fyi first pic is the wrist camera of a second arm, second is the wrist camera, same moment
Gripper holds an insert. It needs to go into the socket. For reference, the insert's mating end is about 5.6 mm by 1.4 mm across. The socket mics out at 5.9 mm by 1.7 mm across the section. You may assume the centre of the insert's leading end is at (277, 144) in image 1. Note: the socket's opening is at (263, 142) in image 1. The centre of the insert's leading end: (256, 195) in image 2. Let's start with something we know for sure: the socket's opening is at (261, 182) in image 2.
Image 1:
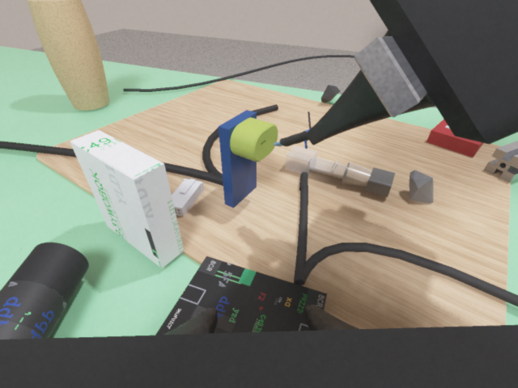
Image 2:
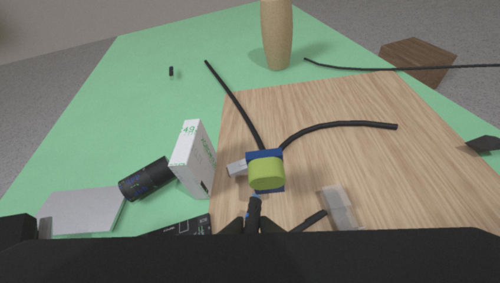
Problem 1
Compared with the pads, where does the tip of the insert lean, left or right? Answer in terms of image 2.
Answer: Right
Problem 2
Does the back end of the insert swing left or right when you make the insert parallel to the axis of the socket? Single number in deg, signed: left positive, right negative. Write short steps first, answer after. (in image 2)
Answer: Tip at (256, 195)
30 mm back along its center line: (252, 226)
If it were straight, that would be at (259, 244)
The difference has a component of 5.7 px left
At about 1.84 px/mm, that's 5.7 / 1.84 = 3.1 mm
Its back end leans asin(3.1 / 30) = 6° that way, so its tip points right
So: -6
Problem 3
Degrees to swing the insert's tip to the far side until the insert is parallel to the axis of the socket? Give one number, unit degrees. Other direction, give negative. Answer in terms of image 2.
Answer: -33
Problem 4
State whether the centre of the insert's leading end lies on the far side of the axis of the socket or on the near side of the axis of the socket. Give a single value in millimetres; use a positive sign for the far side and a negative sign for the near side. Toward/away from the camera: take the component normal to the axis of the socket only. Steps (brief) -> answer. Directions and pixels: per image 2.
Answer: Image 2: tip at (256, 195), socket at (261, 182)
Image 1: tip at (277, 144), socket at (263, 142)
Let g be the gap along the axis, d the offset away from image 2's camera, and s the offset to the right in image 2
s ≈ -4.2 mm
In image 2 it looks 7.9 mm out along the axis: 0.87 g + 0.5 d + 0.01 s = 7.9
In image 1 it looks -1.2 mm across the axis (down is positive): 0.88 d - 0.47 s = -1.2
Solving: g = 11.2 mm, d = -3.6 mm
So: -3.6
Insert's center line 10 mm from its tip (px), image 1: (291, 140)
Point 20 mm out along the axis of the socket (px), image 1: (294, 152)
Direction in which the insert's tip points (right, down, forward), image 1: [-0.68, 0.10, 0.73]
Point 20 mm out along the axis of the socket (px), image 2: (263, 209)
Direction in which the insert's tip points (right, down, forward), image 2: [0.11, -0.27, 0.96]
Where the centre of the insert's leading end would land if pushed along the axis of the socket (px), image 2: (255, 180)
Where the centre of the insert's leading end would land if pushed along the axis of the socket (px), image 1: (259, 139)
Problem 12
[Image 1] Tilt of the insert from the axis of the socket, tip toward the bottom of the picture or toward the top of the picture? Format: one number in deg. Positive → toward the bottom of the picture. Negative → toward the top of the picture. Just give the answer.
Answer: 25
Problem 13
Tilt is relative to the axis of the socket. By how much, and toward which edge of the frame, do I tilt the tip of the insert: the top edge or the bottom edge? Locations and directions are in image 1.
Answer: 25° toward the top edge
